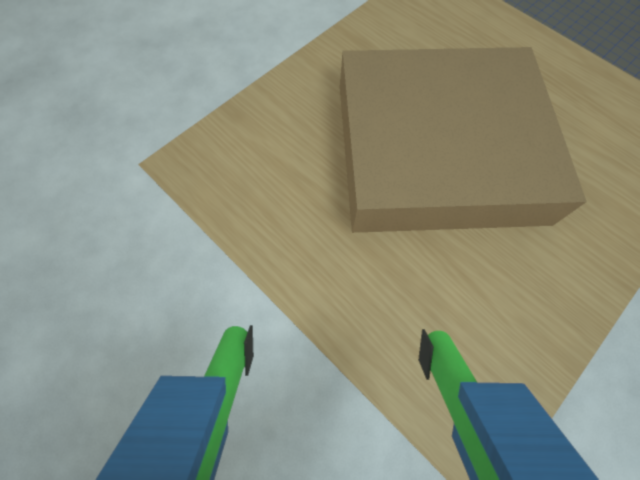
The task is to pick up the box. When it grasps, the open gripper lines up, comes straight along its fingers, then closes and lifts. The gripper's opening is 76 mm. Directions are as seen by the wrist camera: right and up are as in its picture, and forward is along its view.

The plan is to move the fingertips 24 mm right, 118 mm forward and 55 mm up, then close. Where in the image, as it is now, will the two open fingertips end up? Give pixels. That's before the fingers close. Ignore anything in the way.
[311, 228] and [410, 230]

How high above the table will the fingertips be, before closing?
16 mm

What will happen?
A finger catches its edge, and pushes it aside.

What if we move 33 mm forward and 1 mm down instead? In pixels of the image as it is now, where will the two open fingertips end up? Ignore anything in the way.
[264, 325] and [403, 329]

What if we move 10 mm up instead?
[253, 318] and [419, 322]

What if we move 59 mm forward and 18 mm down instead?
[270, 344] and [394, 347]

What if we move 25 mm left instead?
[197, 340] and [364, 344]
